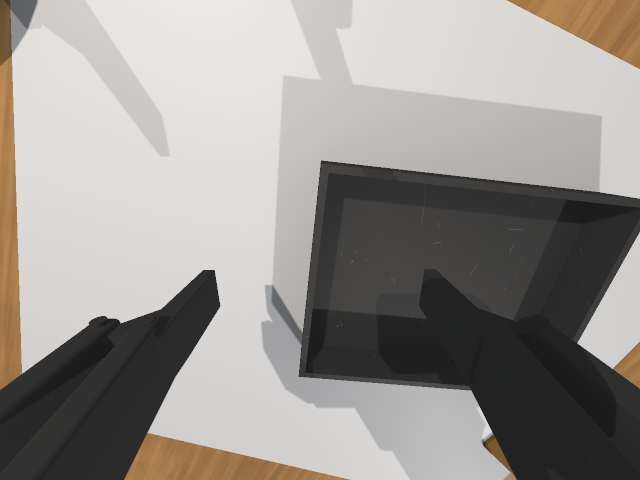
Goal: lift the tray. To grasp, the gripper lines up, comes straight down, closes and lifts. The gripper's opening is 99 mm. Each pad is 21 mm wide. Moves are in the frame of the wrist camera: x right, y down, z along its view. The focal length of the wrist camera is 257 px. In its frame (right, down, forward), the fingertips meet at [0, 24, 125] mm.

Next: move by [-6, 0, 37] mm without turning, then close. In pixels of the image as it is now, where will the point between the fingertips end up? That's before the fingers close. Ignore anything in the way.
[309, 278]

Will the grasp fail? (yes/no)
no
